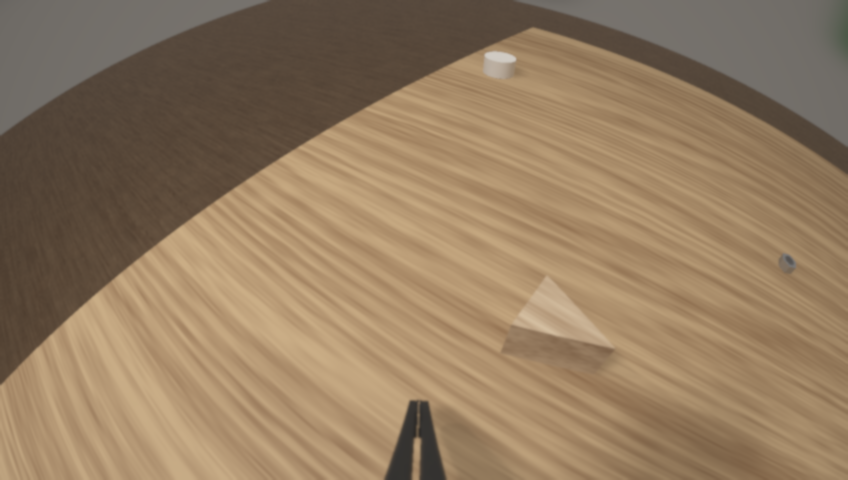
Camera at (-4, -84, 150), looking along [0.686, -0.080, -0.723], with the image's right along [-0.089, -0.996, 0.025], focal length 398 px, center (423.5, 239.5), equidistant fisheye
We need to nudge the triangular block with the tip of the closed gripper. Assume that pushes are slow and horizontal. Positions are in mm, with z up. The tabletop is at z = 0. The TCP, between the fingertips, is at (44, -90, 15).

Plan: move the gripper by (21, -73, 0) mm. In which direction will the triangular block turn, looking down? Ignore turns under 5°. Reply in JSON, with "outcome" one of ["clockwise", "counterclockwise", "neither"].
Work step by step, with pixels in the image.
The push goes from (418, 405) to (589, 334).
In the image, it goes mostly right.
The center of mass is at (550, 330). Projected to the push's height, it's at (552, 326).
The push's line passes below the center of mass.
Pushing right, below the center of mass, turns it counterclockwise.
Answer: {"outcome": "counterclockwise"}

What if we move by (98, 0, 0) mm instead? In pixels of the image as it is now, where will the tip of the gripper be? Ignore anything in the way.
(402, 214)

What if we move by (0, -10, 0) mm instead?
(447, 403)

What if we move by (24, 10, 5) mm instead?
(386, 340)
